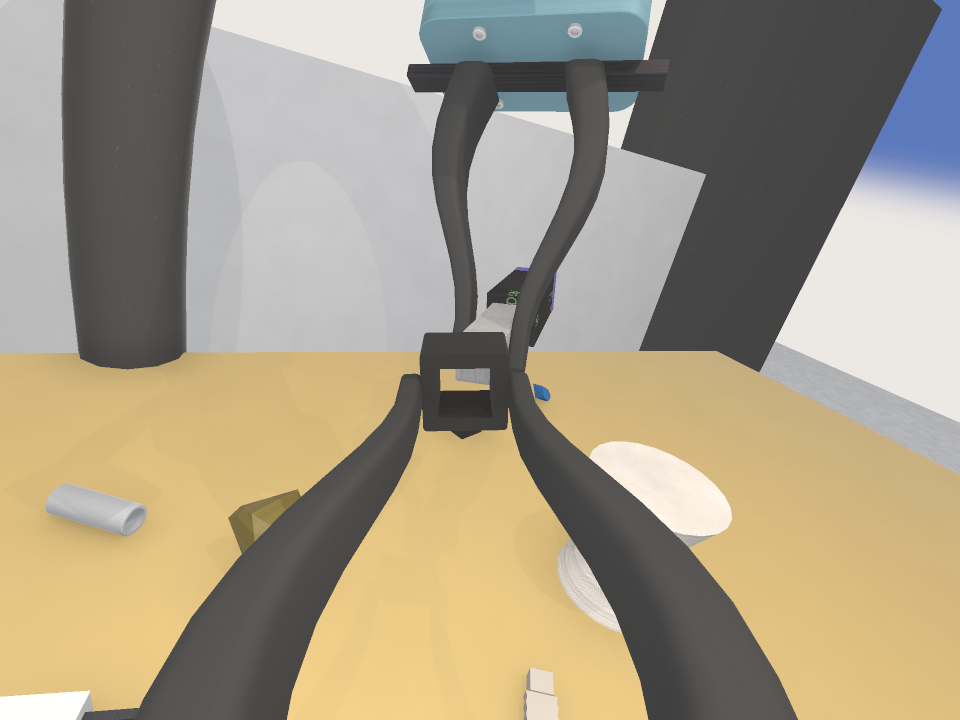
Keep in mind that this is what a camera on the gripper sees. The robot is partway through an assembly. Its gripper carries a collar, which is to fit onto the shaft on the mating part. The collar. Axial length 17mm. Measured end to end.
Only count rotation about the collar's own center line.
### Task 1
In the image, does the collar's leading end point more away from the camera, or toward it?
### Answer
Away

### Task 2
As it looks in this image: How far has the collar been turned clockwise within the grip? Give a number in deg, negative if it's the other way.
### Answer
0
